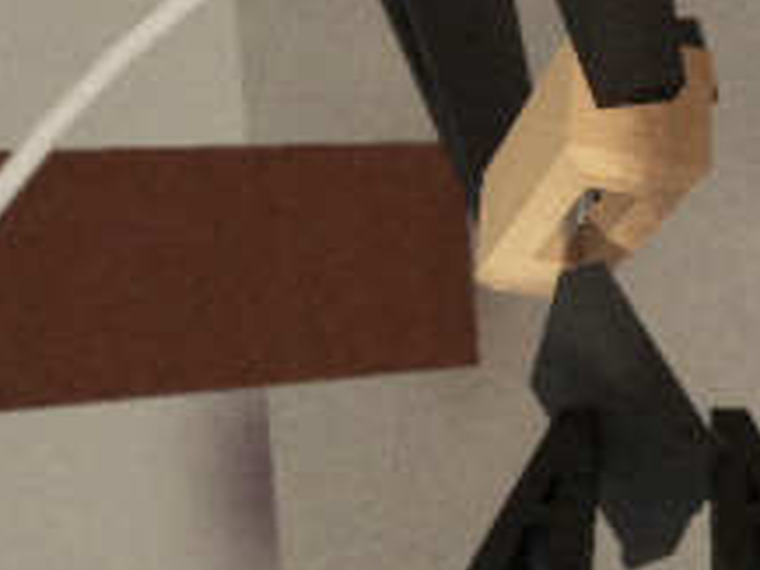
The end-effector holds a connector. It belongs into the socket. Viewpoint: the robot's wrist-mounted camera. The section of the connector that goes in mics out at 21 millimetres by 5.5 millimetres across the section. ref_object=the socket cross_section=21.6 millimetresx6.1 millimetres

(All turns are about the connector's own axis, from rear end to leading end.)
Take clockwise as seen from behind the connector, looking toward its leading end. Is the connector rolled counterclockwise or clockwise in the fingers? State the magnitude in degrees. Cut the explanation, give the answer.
clockwise, 14 deg

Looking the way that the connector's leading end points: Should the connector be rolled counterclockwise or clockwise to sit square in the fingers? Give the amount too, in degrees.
counterclockwise, 14 deg

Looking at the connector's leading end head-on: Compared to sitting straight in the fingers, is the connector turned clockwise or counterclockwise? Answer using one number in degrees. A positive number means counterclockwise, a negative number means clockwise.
14

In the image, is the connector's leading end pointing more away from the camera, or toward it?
away
